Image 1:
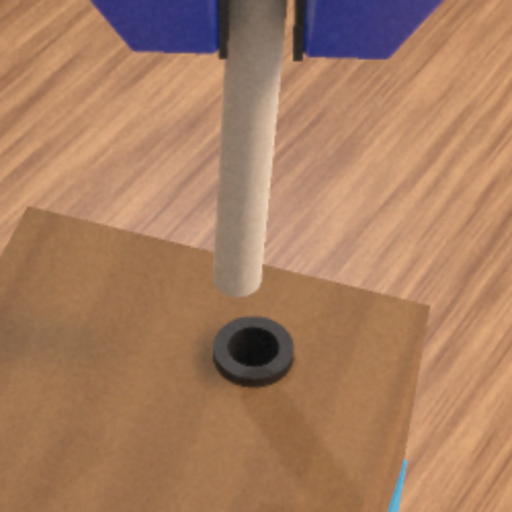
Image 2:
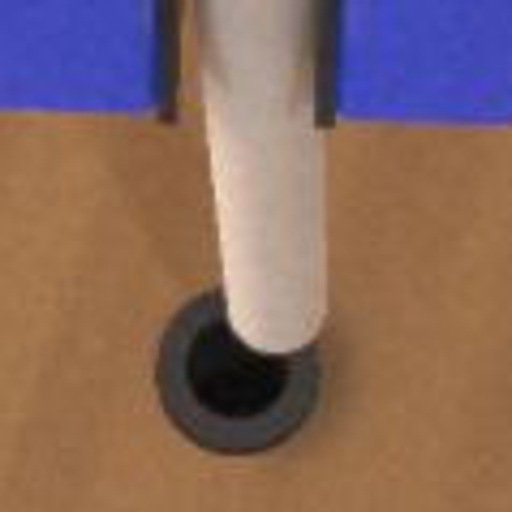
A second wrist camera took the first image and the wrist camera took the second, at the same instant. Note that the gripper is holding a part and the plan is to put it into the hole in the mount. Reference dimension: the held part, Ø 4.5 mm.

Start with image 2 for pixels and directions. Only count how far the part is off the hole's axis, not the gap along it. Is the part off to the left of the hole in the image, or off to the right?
It's off to the right.

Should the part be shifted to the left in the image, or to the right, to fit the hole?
It should be shifted to the left.

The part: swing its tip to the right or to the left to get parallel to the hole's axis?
Left

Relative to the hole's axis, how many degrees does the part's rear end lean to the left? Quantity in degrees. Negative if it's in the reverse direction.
2.5

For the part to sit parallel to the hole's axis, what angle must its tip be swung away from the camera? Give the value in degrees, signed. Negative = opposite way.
1.3
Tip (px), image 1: (236, 278)
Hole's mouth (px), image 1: (253, 346)
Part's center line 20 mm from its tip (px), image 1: (249, 113)
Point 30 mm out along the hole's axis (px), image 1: (260, 106)
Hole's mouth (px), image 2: (237, 366)
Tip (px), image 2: (277, 304)
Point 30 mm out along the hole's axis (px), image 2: (243, 144)
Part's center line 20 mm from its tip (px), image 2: (266, 133)
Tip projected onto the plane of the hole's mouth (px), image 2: (273, 366)
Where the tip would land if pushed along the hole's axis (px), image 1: (235, 346)

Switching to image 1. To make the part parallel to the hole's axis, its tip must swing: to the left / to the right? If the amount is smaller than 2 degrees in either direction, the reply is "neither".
Right

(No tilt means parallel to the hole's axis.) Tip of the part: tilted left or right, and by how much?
Left by 2.5°
